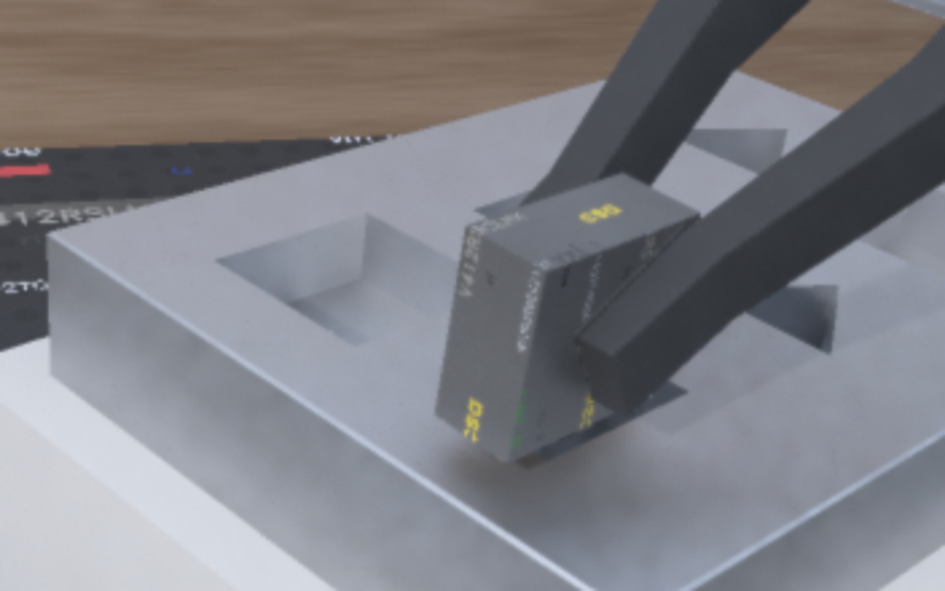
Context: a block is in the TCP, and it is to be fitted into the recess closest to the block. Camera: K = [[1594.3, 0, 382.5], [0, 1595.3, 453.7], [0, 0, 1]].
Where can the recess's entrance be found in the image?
[584, 403]
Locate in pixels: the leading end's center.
[547, 404]
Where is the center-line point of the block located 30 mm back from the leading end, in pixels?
[579, 255]
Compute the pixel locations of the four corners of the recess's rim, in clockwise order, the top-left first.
[472, 414], [615, 351], [690, 392], [548, 461]
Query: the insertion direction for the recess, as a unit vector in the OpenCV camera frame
[-0.09, 0.83, 0.55]
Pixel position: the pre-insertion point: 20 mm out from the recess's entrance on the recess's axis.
[602, 308]
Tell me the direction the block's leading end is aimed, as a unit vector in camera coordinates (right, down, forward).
[-0.12, 0.81, 0.57]
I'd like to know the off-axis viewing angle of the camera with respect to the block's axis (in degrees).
58 degrees
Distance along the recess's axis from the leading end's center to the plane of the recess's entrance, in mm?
5.0 mm
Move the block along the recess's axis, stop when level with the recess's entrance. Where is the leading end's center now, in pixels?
[543, 428]
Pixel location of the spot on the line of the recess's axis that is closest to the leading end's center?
[588, 379]
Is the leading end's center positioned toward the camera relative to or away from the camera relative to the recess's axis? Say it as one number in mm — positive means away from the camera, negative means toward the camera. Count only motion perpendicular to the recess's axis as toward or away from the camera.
-11.5
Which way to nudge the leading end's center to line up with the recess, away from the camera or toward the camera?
away
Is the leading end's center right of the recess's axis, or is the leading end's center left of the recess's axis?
left
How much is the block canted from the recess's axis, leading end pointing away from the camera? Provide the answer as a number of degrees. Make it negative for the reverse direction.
+1
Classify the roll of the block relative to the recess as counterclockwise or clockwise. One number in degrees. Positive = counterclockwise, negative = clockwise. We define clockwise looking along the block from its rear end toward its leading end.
0
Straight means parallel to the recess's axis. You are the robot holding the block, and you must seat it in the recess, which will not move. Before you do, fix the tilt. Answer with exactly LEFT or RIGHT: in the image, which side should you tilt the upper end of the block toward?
LEFT
